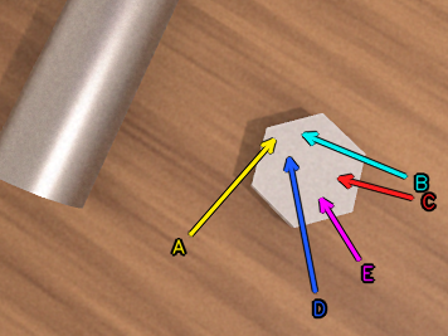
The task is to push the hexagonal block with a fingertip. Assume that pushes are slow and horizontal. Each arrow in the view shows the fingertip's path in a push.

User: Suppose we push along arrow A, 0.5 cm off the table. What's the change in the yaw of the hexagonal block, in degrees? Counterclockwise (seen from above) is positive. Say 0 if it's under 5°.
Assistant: -44
